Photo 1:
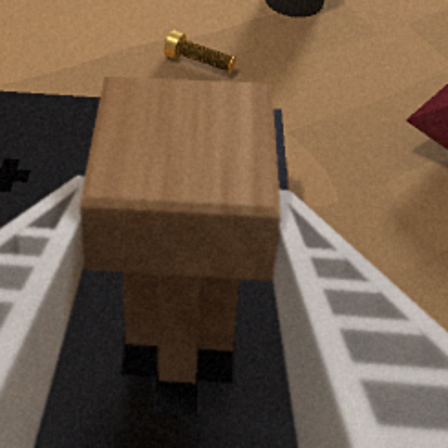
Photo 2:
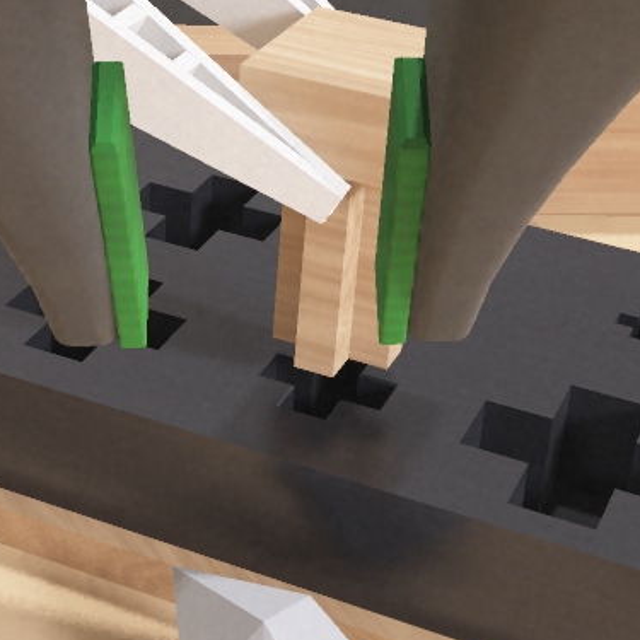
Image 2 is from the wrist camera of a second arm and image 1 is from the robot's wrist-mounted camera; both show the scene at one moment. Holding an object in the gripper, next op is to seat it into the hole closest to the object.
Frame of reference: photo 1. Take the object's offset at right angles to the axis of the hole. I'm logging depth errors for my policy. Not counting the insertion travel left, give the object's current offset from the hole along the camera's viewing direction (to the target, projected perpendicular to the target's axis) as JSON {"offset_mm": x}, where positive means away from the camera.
{"offset_mm": 1.2}
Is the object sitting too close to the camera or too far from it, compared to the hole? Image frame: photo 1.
Too far
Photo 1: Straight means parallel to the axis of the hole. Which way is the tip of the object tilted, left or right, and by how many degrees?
Right, 2 degrees
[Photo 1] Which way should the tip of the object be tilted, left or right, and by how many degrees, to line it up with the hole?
Left, 2 degrees
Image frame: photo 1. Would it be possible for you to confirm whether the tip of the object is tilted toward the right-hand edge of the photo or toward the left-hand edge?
It is tilted toward the right-hand edge.
